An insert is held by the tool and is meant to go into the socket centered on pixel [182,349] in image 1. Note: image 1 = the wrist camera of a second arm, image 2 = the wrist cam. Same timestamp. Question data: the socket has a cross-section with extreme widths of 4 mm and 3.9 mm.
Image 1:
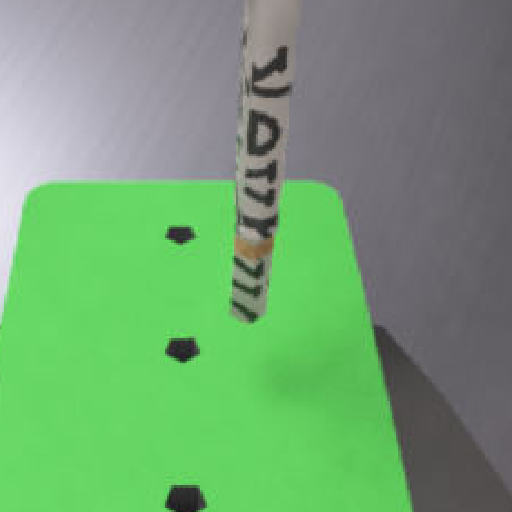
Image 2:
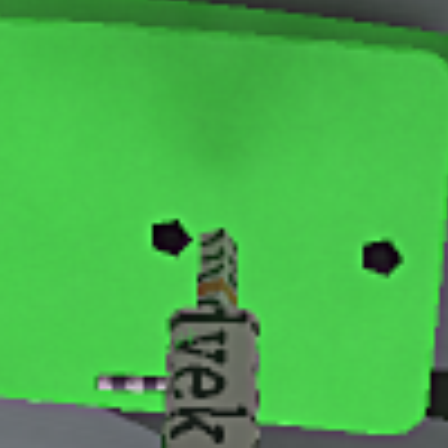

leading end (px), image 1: (247, 311)
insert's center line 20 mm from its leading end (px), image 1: (260, 146)
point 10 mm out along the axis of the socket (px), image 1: (184, 277)
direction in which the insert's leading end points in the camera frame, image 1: [0.01, 0.72, 0.70]
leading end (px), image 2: (216, 244)
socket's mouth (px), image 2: (170, 238)
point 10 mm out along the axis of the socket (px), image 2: (152, 292)
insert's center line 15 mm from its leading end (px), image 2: (213, 337)
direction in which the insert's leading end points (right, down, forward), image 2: [0.03, -0.60, 0.80]
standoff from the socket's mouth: 10.7 mm
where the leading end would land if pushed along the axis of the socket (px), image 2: (232, 187)
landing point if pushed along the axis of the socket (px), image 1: (241, 388)
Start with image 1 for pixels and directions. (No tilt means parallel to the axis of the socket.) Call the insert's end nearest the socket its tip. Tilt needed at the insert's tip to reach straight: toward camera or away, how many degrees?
Toward, 7°
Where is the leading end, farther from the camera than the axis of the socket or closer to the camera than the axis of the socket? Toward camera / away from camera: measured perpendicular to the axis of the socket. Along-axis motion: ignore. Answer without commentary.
closer
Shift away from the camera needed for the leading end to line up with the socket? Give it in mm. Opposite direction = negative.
5.2
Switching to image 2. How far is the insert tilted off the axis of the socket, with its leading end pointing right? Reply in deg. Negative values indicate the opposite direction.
-7
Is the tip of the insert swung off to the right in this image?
No.
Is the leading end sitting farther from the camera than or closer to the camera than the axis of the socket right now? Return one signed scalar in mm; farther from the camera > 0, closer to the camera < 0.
-7.0
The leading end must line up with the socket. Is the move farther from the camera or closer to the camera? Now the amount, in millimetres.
7.0 mm farther
